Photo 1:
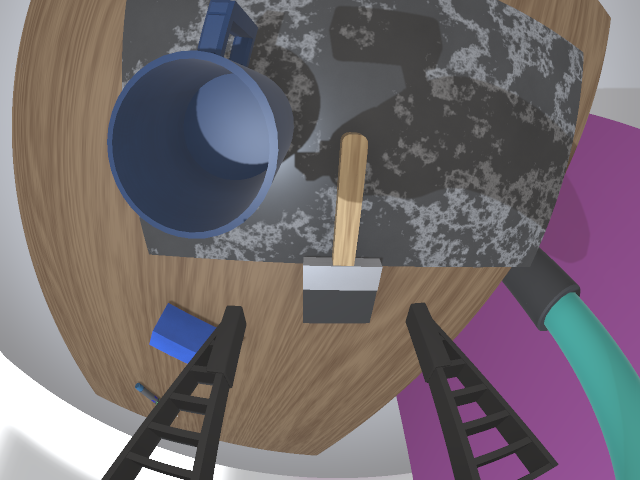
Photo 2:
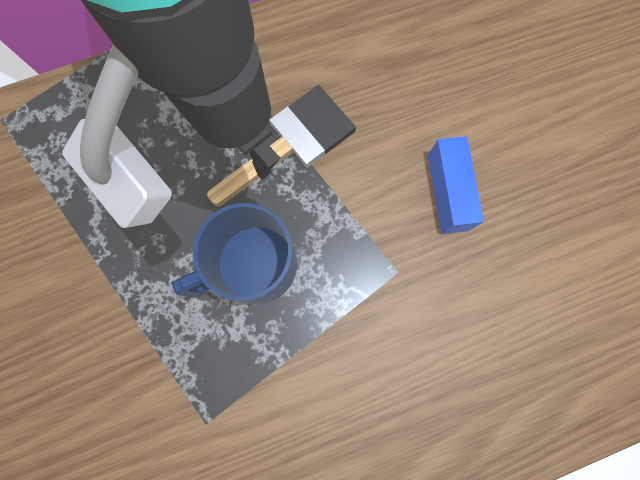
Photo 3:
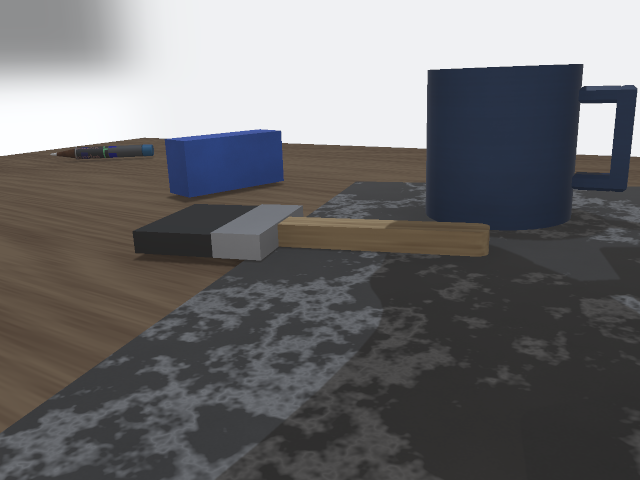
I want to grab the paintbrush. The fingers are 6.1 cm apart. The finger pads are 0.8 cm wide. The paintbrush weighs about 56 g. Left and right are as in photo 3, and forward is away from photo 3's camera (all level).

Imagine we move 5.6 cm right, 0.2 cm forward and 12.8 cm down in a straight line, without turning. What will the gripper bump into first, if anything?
The mug
